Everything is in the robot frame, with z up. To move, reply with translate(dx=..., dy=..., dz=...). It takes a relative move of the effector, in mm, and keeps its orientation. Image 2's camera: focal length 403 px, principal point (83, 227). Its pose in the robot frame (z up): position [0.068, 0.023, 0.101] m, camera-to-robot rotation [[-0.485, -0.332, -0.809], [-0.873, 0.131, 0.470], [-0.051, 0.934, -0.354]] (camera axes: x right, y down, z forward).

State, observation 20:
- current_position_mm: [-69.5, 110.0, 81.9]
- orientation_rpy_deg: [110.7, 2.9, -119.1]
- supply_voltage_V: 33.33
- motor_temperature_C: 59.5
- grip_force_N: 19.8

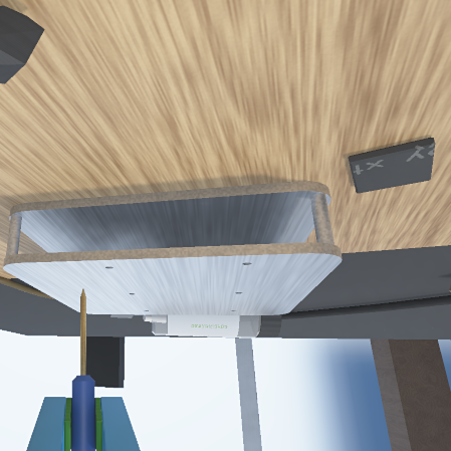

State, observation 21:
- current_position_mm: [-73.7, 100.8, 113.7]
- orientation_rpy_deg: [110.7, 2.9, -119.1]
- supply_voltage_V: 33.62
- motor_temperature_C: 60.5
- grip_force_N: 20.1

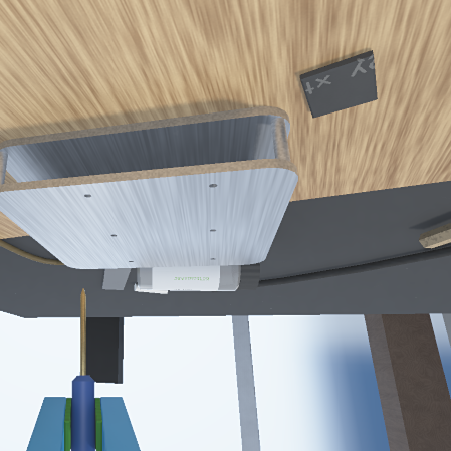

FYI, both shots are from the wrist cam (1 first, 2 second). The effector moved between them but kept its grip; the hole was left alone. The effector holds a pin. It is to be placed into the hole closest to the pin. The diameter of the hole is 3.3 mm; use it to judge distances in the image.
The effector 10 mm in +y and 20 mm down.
translate(dx=0.0, dy=10.0, dz=-20.0)

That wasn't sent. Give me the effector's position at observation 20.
[-69.5, 110.0, 81.9]

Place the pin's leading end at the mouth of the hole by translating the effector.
translate(dx=0.2, dy=0.0, dz=-40.4)
